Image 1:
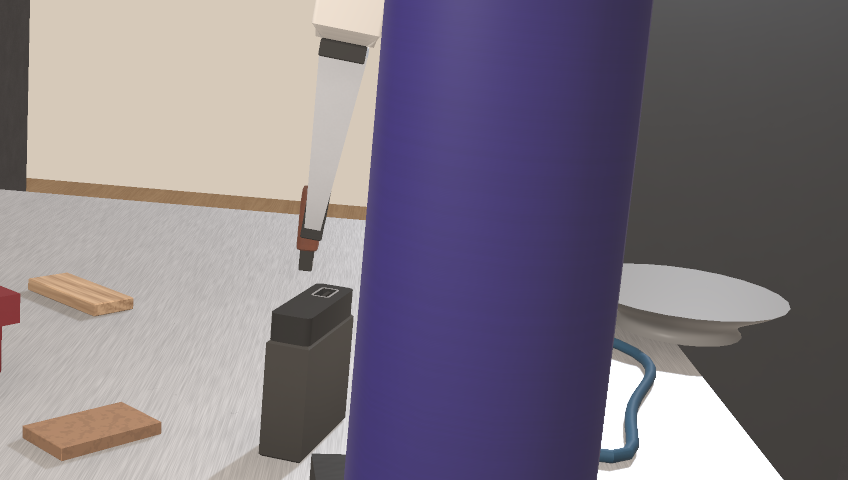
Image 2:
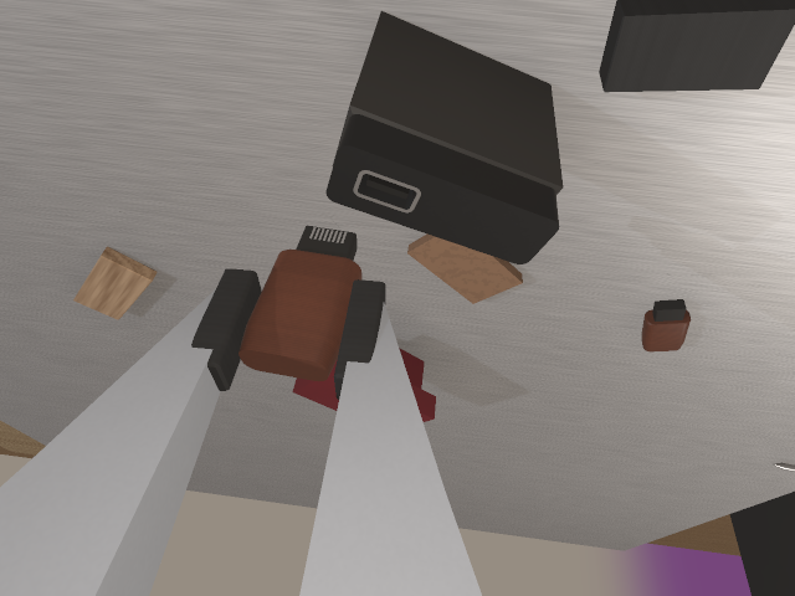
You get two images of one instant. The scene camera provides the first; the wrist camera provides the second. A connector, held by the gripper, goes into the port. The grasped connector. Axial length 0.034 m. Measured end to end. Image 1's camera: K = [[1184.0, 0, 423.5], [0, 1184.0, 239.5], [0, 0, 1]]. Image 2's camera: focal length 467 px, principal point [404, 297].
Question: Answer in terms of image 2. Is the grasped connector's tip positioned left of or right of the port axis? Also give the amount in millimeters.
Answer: 9.4 mm left
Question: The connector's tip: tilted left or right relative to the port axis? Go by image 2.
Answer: Right
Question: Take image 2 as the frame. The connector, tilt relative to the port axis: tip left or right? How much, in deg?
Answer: 3 deg right
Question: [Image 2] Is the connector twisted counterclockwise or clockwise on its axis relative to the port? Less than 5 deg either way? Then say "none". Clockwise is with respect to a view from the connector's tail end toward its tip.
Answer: Counterclockwise
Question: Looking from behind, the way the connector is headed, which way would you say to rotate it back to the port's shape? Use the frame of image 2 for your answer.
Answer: Clockwise.
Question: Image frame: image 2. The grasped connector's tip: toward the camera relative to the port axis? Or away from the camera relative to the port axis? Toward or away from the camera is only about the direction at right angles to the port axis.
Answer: Away
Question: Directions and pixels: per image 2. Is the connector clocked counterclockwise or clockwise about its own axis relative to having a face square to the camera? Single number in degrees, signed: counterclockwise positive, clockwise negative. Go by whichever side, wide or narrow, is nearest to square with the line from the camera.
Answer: 19
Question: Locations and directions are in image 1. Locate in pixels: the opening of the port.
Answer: [325, 292]
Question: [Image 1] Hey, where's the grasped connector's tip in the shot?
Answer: [305, 268]
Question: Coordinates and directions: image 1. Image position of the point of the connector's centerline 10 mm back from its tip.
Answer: [307, 244]
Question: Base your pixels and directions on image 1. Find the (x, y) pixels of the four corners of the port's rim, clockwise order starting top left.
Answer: [313, 294], [323, 287], [337, 290], [327, 297]
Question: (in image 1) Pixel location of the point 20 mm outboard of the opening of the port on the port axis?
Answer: [329, 245]
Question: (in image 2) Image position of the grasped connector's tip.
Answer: [332, 237]
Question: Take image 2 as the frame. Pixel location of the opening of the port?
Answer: [387, 192]
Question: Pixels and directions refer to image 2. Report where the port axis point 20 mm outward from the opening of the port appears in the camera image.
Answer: [372, 261]
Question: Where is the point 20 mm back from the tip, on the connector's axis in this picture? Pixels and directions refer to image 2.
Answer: [305, 306]
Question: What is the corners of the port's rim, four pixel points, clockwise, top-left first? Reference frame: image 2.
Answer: [363, 172], [418, 191], [408, 210], [356, 192]
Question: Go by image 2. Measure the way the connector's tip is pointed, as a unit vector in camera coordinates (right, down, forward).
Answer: [0.17, -0.78, 0.59]
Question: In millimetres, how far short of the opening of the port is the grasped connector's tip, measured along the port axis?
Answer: 6.5 mm
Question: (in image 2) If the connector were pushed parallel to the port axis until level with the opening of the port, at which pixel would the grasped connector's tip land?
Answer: [337, 217]
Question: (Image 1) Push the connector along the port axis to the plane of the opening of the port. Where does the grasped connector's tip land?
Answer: [304, 283]
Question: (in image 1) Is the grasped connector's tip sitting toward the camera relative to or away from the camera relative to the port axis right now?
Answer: Away
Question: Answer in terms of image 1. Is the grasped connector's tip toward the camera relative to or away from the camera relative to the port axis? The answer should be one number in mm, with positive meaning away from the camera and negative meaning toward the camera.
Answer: 12.0
